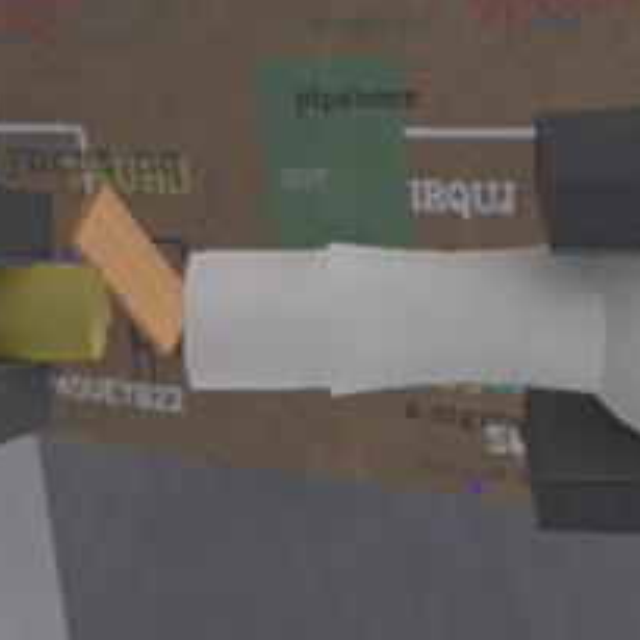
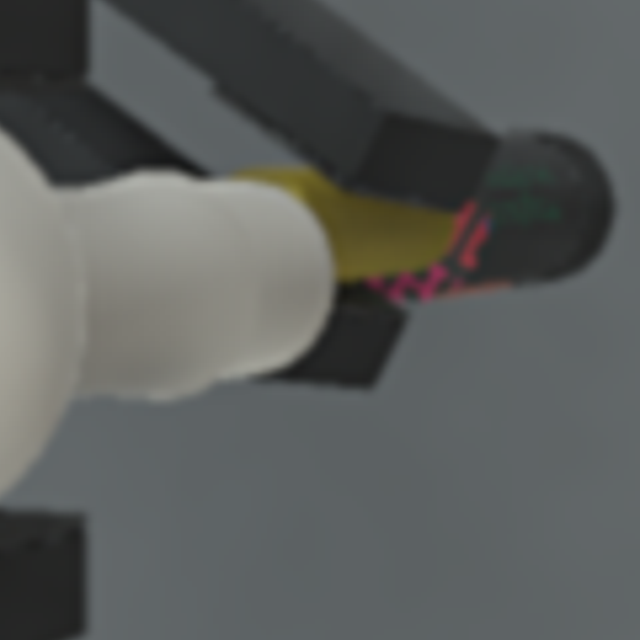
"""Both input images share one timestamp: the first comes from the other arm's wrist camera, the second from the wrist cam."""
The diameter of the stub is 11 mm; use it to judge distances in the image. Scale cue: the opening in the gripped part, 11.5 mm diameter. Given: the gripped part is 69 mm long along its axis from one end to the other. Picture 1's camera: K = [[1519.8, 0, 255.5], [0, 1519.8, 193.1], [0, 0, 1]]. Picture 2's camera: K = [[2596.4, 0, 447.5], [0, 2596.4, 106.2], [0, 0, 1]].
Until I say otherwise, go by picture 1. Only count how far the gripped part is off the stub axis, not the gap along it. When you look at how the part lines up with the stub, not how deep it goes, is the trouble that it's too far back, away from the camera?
Yes

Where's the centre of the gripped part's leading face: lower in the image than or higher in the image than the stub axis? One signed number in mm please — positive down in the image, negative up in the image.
1

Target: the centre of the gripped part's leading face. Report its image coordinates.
[191, 320]

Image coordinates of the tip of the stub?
[98, 311]

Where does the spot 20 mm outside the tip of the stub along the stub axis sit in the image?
[269, 313]

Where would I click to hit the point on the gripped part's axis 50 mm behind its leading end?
[614, 315]

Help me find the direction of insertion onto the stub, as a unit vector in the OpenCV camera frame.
[-1.00, 0.00, 0.08]

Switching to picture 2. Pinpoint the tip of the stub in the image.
[257, 229]

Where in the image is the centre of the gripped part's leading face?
[247, 277]

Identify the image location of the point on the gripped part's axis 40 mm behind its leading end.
[4, 299]

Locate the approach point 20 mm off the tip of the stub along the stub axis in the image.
[149, 238]

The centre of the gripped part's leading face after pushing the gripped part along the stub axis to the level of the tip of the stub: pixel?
[299, 271]

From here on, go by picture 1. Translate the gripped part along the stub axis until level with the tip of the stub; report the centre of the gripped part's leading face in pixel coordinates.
[106, 319]

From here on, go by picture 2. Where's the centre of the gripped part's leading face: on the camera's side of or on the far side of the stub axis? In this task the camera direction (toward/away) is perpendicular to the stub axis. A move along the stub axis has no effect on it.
camera's side
